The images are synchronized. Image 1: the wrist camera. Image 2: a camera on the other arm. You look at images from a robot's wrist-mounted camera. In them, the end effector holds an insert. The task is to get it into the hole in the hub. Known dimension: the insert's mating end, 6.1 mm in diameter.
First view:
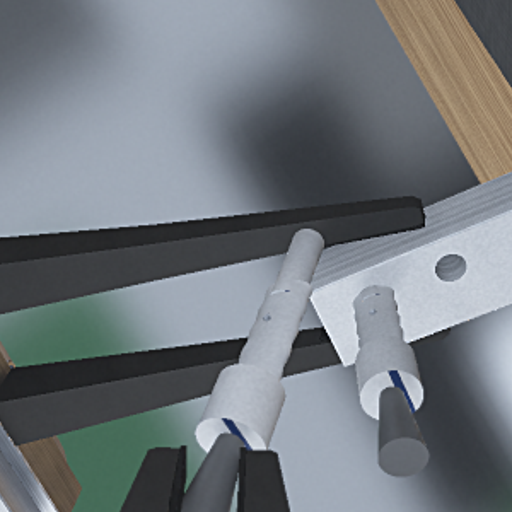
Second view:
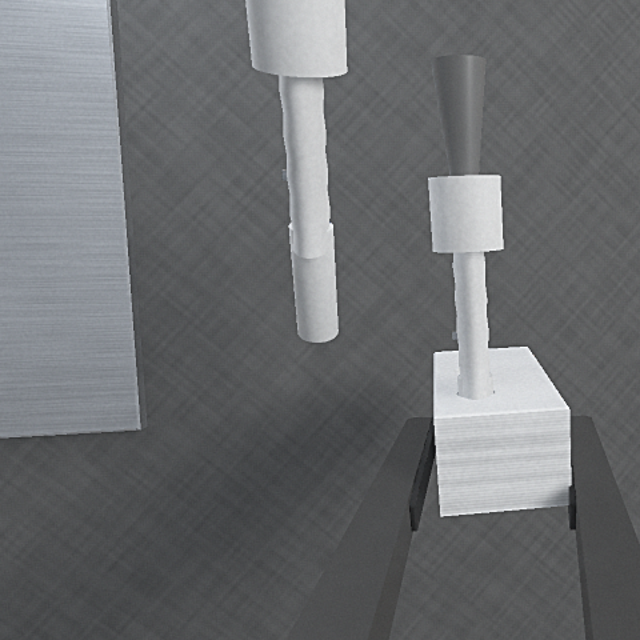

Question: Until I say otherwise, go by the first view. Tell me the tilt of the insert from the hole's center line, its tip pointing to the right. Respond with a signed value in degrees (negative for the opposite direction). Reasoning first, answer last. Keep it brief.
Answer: Tip at (309, 240)
50 mm back along its center line: (232, 437)
If it were straight, that would be at (321, 391)
The difference has a component of 103.2 px to the left
At about 6.45 px/mm, that's 103.2 / 6.45 = 16.0 mm
Its tail end leans asin(16.0 / 50) = 19° that way, so its tip points to the right
So: 19
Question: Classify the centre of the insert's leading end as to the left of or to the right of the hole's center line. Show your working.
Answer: Tip at (309, 240), hole at (450, 268)
Gap along the axis ≈ 12.8 mm
Pushed straight in, it lands at (306, 213)
Its miss has a component of 128.3 px to the left
Scale that way ≈ 4.86 px/mm
Offset = 128.3 / 4.86 = 26.4 mm
So: Left
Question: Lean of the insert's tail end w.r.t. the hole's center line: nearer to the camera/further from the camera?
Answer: Further
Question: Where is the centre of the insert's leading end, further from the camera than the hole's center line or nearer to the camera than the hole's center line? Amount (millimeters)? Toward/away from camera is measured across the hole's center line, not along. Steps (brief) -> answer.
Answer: The first view: tip at (309, 240), hole at (450, 268)
The second view: tip at (318, 333), hole at (470, 370)
Let g be the gap along the axis, d the offset away from the first view's camera, and s the offset to the right in the first view
s ≈ -26.4 mm
In the first view it looks -14.3 mm out along the axis: 0.5 g + 0.86 d + 0.12 s = -14.3
In the second view it looks 7.1 mm out along the axis: 0.97 g - 0.03 d + 0.22 s = 7.1
Solving: g = 12.7 mm, d = -20.3 mm
So: Nearer, 20.3 mm
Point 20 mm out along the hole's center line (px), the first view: (467, 316)
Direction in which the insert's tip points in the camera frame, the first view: [0.28, -0.72, 0.63]
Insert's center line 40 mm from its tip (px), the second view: (300, 62)
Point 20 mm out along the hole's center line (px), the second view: (465, 268)
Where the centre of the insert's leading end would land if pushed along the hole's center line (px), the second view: (326, 410)
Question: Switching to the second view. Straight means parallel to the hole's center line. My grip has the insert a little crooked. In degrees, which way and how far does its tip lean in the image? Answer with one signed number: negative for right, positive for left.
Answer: 4°
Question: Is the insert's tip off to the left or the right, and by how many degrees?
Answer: The left, 4°
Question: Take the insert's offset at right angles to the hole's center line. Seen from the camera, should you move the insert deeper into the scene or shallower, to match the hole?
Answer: Deeper
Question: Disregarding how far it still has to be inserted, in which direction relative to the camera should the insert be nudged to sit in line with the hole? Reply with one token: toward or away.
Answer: away
